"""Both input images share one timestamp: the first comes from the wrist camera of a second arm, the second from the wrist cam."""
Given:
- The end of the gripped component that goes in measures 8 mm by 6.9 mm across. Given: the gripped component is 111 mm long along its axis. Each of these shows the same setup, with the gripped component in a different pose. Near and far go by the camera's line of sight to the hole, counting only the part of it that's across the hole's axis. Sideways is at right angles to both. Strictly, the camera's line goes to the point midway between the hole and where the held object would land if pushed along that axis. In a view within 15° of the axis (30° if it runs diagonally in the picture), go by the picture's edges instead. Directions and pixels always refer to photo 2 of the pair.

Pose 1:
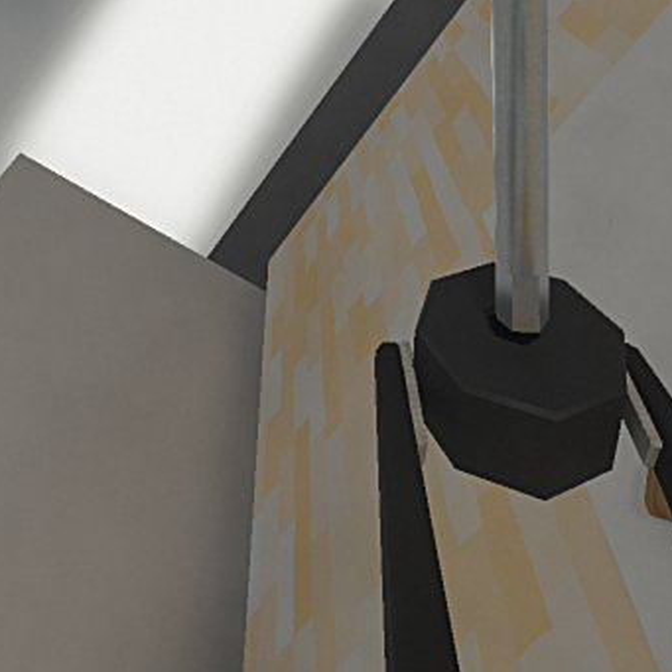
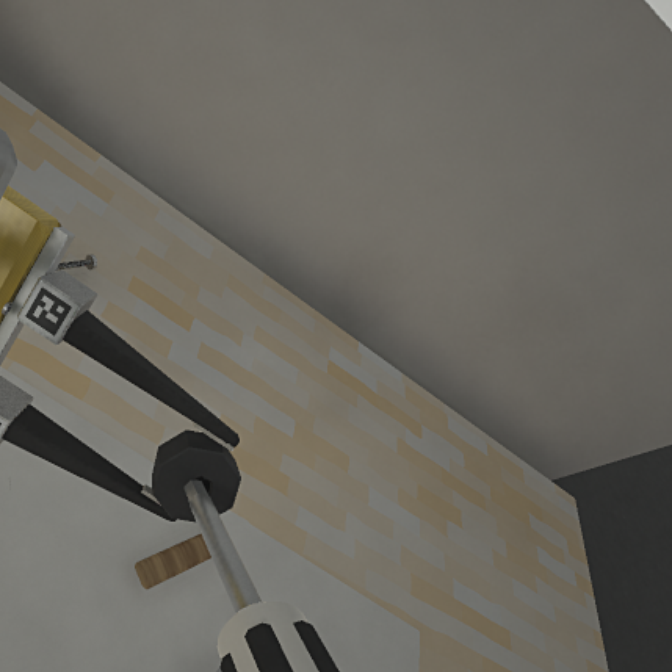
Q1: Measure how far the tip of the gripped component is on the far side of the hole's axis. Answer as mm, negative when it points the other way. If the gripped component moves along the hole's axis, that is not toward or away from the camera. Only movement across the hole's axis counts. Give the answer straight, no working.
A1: -2.7
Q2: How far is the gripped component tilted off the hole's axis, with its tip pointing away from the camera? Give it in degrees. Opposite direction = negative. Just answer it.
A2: -4
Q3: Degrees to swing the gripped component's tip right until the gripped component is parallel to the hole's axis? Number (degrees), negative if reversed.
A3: 9
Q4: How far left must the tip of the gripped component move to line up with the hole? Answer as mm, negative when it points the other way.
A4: -2.5

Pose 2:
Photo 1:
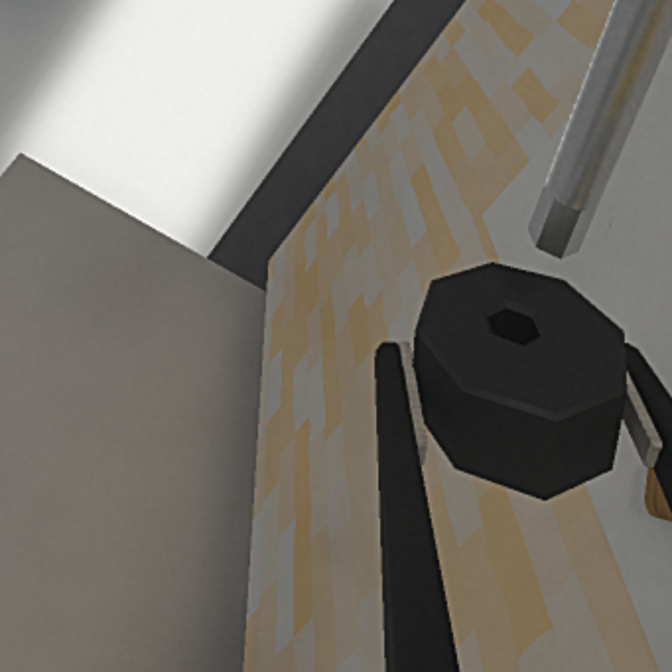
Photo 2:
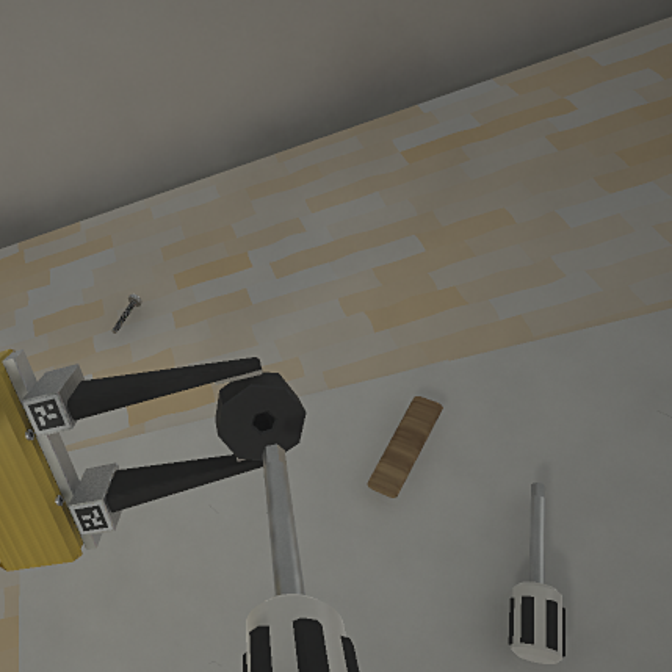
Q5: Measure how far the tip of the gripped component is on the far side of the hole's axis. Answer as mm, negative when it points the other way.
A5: 4.3
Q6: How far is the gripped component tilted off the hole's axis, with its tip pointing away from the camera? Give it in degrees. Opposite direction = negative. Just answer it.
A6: -8
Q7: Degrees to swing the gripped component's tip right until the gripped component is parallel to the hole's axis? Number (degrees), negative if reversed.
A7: -8
